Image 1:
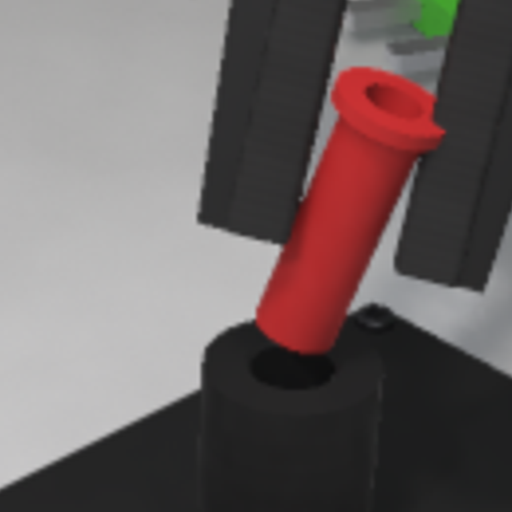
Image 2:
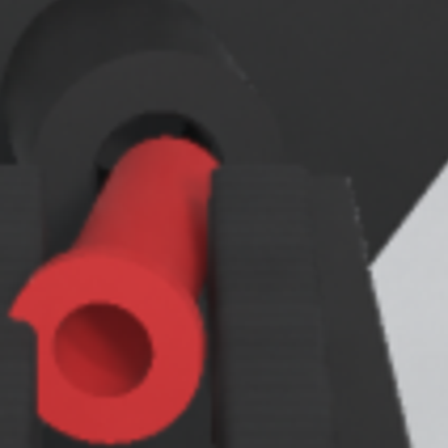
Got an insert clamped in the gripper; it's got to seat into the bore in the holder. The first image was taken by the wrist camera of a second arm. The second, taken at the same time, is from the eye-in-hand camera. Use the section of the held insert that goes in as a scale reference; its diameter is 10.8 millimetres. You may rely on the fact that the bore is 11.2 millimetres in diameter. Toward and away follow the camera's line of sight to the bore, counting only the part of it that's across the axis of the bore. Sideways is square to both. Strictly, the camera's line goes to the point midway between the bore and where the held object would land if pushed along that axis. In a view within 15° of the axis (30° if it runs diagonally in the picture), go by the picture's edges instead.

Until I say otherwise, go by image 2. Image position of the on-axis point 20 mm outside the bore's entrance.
(196, 252)
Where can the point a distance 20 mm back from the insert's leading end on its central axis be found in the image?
(132, 280)
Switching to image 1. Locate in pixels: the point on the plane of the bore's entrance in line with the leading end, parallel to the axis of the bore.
(292, 363)
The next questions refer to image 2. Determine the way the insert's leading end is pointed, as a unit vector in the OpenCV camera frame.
[0.16, -0.21, 0.96]
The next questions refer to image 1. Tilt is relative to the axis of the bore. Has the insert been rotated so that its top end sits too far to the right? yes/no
yes
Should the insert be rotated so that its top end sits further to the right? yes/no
no
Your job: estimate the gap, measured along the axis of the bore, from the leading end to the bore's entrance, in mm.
5.6
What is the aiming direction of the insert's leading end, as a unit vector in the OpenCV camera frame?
[-0.34, 0.71, 0.61]
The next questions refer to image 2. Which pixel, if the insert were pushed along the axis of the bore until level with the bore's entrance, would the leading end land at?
(158, 176)
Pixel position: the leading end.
(168, 196)
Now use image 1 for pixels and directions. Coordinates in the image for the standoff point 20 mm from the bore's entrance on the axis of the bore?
(300, 227)
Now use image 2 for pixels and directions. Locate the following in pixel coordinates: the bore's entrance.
(158, 176)
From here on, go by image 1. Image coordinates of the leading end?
(294, 326)
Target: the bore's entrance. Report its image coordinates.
(292, 363)
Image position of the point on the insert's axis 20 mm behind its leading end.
(351, 197)
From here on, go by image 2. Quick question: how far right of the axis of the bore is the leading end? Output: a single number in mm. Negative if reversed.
0.0
